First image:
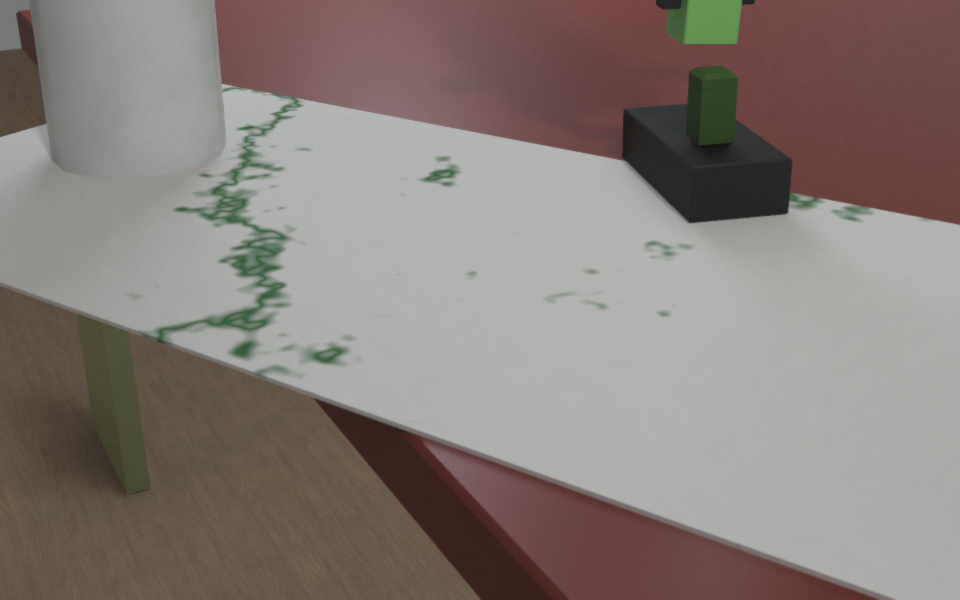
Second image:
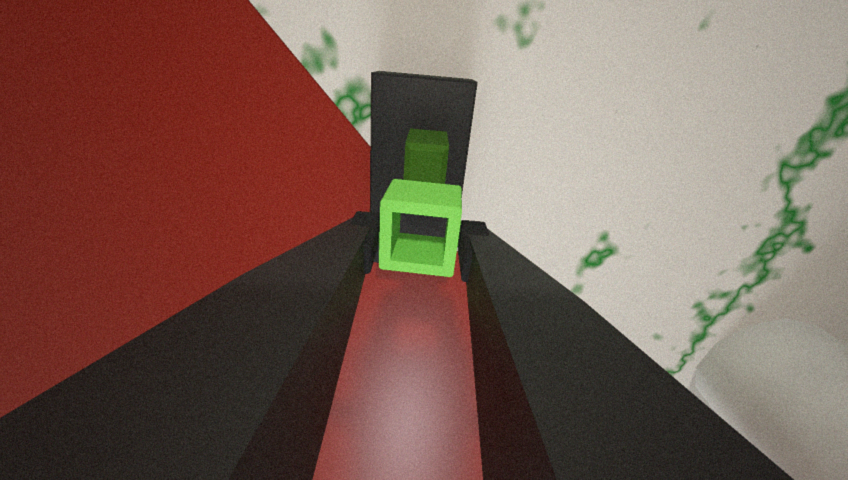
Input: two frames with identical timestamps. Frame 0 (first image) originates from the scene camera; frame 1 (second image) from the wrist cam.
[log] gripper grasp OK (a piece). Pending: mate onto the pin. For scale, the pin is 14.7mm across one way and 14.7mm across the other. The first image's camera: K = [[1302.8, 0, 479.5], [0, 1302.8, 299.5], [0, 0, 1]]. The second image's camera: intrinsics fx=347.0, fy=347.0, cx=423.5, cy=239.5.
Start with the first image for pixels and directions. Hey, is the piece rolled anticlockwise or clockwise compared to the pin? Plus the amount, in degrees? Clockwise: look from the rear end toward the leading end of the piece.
0°
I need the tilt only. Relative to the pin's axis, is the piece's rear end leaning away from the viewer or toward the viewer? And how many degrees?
Away, 1°
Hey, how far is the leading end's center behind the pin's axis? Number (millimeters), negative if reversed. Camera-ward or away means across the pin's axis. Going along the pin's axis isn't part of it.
12
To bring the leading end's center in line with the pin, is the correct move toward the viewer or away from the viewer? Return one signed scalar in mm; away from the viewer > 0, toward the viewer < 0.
-12
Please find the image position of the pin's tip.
[713, 69]
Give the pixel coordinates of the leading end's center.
[700, 38]
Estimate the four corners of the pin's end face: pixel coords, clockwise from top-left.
[695, 67], [721, 65], [731, 71], [705, 73]
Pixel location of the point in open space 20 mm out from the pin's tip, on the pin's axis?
[716, 18]
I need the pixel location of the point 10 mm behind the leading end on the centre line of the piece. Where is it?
[703, 13]
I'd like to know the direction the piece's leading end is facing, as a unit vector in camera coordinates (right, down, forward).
[-0.04, 0.92, 0.39]
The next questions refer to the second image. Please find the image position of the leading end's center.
[423, 214]
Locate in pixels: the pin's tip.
[425, 167]
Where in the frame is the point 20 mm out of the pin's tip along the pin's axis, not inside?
[423, 186]
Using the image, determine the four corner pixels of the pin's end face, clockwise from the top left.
[410, 150], [442, 152], [439, 183], [408, 181]
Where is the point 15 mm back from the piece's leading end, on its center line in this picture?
[419, 234]
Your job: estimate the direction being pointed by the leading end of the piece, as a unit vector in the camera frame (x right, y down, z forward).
[0.08, -0.46, 0.89]
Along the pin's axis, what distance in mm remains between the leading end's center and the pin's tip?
9 mm
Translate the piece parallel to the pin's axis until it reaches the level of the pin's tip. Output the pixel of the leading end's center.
[424, 203]
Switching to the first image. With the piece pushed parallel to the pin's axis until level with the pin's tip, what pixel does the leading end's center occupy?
[699, 61]
